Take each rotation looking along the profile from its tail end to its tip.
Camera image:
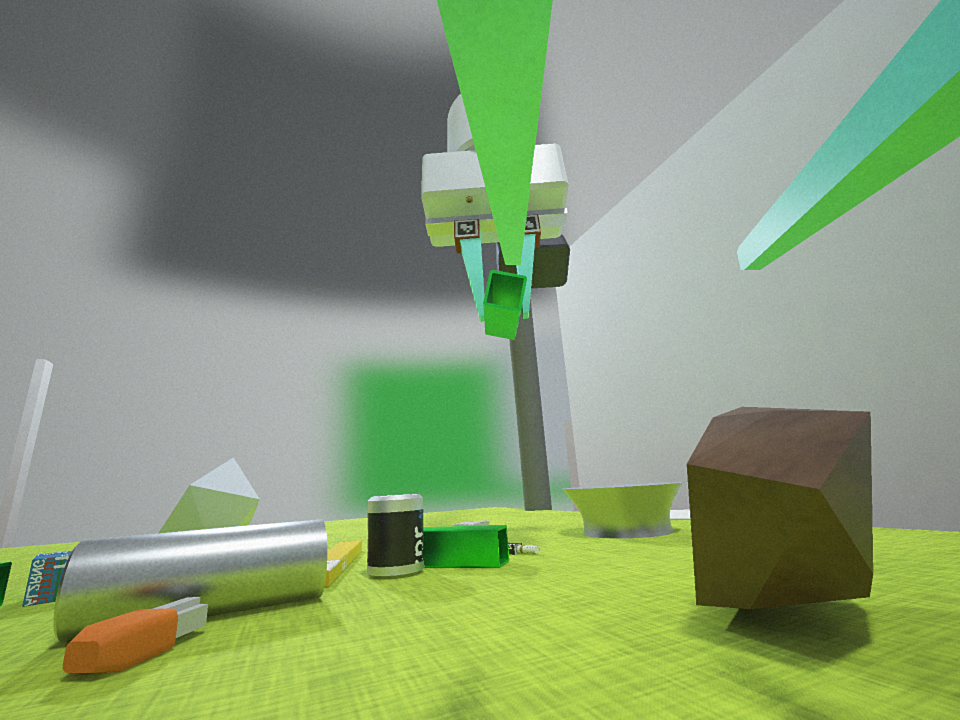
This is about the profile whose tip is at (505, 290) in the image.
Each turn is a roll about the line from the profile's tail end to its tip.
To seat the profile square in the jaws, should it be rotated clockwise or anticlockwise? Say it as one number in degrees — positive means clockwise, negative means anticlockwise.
15
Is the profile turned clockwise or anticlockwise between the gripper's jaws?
Anticlockwise
